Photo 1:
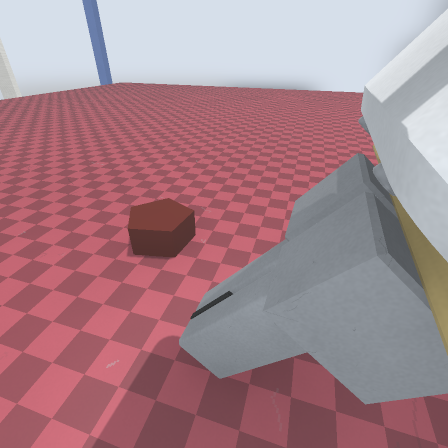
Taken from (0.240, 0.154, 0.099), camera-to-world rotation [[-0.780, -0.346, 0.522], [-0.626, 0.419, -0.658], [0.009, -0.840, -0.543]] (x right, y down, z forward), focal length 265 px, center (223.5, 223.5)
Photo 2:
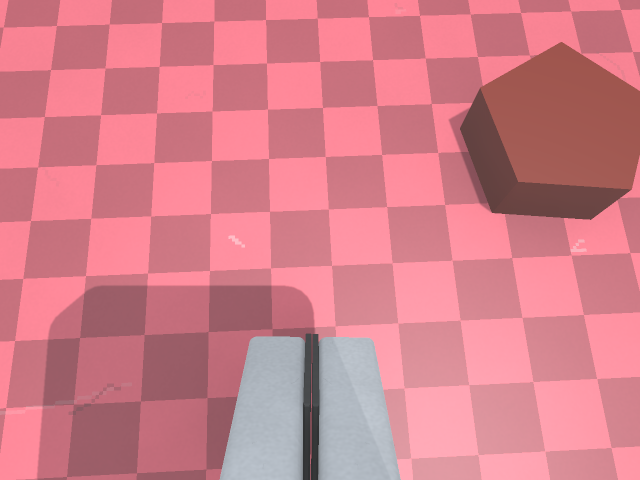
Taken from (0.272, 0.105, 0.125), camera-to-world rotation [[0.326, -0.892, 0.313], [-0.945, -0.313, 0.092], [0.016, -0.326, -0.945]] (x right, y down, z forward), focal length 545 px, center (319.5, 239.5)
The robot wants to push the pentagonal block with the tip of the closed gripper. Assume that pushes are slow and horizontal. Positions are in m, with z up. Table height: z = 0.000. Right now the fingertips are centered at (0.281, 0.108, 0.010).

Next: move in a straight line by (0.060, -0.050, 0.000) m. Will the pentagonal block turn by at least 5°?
Yes
